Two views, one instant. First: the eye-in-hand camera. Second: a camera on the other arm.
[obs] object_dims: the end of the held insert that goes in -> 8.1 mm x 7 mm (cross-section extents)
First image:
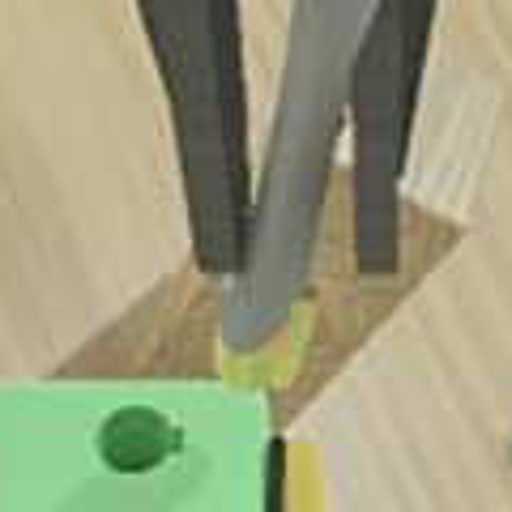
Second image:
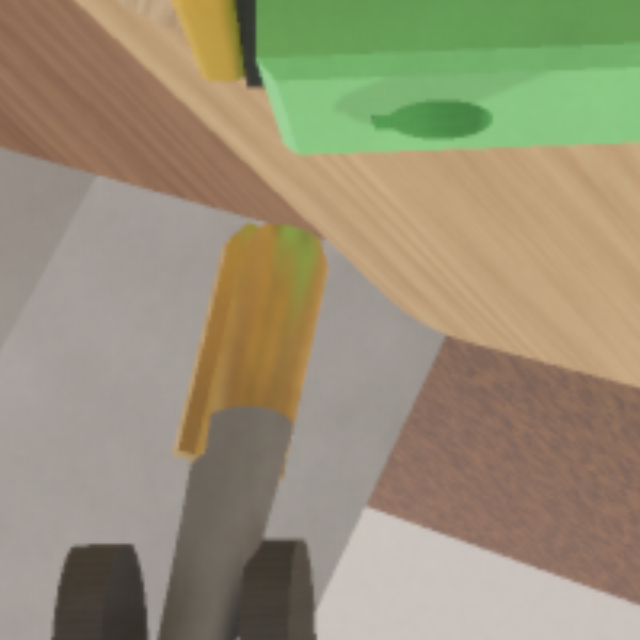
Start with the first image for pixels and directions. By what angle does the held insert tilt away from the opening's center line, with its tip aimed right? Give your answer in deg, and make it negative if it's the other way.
-10
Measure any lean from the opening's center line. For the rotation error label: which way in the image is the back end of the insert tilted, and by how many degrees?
Right, 10°
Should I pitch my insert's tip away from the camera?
No.
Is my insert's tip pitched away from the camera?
Yes.
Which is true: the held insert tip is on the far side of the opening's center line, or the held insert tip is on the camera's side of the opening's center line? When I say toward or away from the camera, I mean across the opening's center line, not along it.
far side
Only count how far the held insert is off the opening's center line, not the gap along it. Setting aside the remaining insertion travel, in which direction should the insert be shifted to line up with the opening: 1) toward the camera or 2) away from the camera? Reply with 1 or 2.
1
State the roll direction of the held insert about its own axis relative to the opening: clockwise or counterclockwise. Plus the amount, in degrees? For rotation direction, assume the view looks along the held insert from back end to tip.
23 degrees clockwise
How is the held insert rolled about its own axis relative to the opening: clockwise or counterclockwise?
clockwise
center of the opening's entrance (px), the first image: (133, 439)
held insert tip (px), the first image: (246, 367)
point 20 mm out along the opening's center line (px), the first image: (101, 335)
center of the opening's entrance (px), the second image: (440, 120)
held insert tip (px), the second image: (288, 237)
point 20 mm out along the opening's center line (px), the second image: (445, 379)
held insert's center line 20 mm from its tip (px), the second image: (229, 493)
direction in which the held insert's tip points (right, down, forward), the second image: [0.18, -0.89, 0.42]
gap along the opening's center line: 7.6 mm
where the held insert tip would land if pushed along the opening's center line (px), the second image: (289, 144)
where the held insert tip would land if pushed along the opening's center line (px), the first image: (252, 405)
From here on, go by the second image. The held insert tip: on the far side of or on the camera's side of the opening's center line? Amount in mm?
4.9 mm to the far side
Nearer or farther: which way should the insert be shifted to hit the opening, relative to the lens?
Nearer
